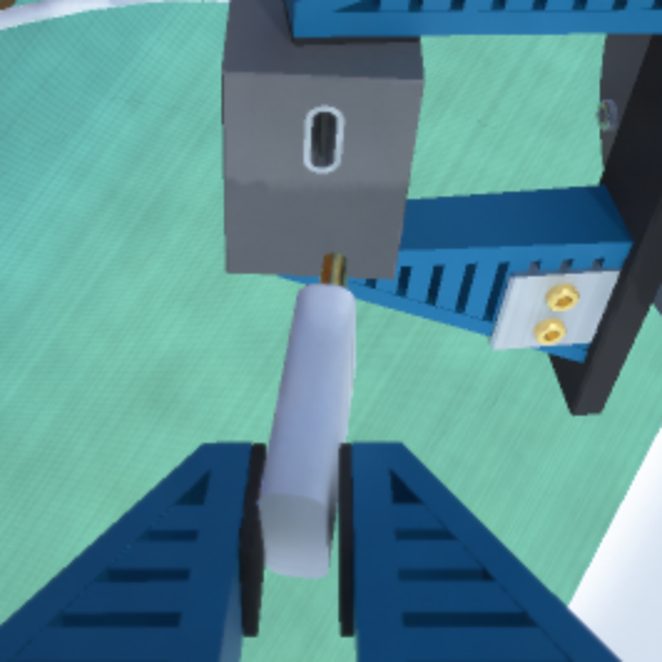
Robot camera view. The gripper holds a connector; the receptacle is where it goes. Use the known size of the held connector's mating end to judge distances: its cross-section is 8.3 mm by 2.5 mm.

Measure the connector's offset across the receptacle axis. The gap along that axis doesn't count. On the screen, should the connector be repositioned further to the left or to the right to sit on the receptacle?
It should be repositioned further to the left.

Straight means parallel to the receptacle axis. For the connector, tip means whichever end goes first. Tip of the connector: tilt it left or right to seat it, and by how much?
Left by 7°

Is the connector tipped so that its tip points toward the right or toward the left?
Its tip points toward the right.

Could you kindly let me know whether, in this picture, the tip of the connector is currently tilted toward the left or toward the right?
The tip is tilted toward the right.

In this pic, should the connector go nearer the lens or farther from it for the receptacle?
Nearer

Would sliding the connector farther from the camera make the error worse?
Yes

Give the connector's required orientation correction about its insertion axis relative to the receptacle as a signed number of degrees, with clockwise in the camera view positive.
4°

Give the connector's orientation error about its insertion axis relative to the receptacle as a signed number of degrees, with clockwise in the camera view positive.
-4°

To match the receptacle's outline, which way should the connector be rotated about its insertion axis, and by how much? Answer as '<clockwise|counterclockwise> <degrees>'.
clockwise 4
